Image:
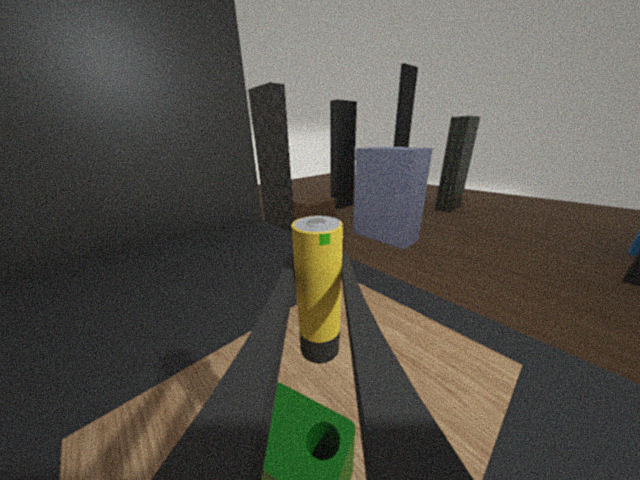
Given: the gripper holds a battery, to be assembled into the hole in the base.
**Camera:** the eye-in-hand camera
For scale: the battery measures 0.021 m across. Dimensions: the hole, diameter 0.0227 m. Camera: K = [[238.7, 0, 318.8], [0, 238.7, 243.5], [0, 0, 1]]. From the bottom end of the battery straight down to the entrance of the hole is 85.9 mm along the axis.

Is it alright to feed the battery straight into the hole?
Yes. It's lined up and straight, so slide it straight in.
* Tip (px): [319, 347]
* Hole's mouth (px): [323, 439]
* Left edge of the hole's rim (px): [306, 439]
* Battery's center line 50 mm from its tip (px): [318, 265]
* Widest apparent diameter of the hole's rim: 38 px
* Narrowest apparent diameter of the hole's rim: 33 px
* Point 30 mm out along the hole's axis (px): [322, 411]
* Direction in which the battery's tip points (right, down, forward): [0.02, 0.91, 0.41]
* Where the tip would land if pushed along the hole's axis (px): [322, 439]
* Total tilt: 0.5°
